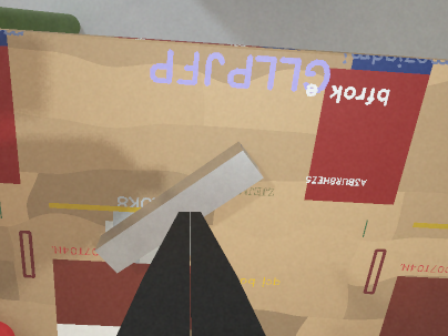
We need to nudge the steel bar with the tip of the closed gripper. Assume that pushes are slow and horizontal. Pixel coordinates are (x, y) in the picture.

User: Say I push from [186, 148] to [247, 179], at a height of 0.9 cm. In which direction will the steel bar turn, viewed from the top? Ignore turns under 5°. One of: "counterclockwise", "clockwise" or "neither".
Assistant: clockwise
